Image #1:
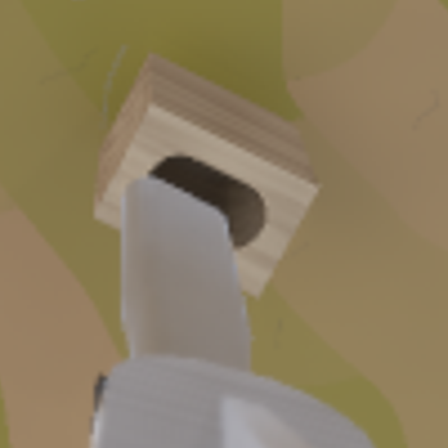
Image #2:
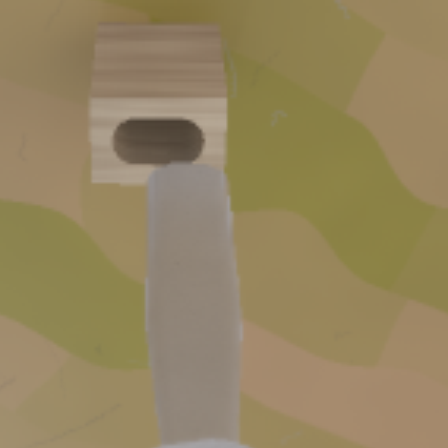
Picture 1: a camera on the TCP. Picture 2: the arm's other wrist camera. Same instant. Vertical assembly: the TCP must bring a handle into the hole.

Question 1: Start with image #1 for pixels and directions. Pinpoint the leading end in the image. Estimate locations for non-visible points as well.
(174, 207)

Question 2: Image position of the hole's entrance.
(205, 202)

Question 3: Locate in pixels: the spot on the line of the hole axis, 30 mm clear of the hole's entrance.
(214, 269)

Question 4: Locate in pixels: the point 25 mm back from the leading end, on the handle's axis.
(179, 263)

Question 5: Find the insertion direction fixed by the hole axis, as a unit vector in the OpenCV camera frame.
[0.03, -0.35, 0.94]

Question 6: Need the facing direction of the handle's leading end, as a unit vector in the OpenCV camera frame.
[0.02, -0.34, 0.94]

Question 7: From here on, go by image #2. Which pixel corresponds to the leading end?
(187, 173)

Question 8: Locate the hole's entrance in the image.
(158, 141)

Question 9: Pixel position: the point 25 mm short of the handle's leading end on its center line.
(190, 247)

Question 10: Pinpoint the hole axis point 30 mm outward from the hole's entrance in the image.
(158, 221)

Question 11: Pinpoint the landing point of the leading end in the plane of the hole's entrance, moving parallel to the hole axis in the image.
(185, 143)

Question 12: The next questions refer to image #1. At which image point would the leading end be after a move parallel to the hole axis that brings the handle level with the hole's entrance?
(172, 184)

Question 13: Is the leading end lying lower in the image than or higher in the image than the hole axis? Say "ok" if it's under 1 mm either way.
higher

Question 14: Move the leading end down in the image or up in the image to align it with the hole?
down
